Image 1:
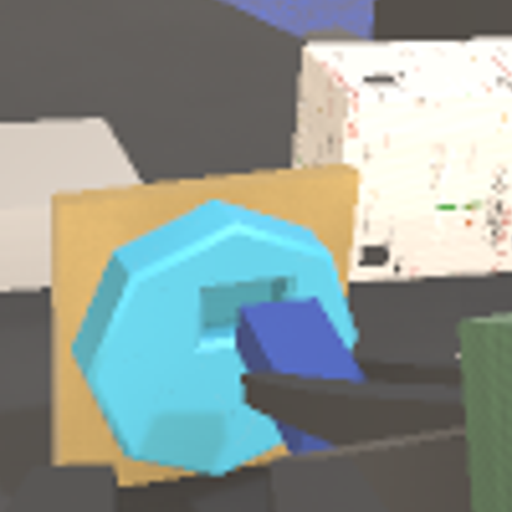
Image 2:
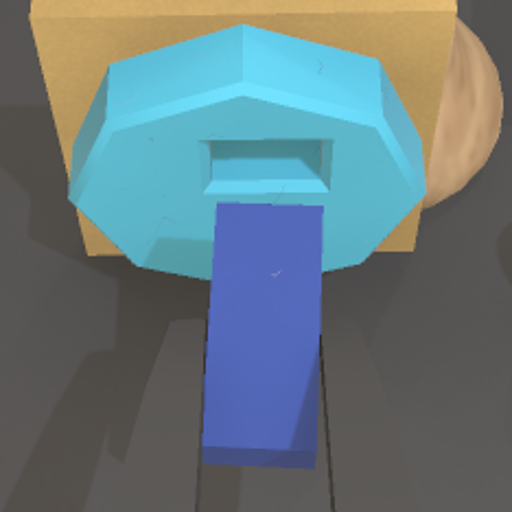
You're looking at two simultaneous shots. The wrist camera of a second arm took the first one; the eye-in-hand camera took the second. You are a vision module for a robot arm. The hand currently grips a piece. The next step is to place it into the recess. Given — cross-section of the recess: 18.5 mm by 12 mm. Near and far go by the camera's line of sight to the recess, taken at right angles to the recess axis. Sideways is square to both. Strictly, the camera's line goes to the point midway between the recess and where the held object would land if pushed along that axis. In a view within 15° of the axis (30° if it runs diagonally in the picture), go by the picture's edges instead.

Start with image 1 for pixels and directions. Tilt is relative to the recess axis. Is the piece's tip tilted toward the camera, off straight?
Yes.
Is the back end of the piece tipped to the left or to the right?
left
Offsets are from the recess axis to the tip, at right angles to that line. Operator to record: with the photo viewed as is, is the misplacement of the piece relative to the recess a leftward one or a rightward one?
Rightward
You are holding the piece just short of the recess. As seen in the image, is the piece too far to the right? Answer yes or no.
Yes
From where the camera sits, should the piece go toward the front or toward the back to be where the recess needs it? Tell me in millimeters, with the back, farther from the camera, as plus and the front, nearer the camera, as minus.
+3.8 mm
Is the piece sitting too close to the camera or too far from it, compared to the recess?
Too close
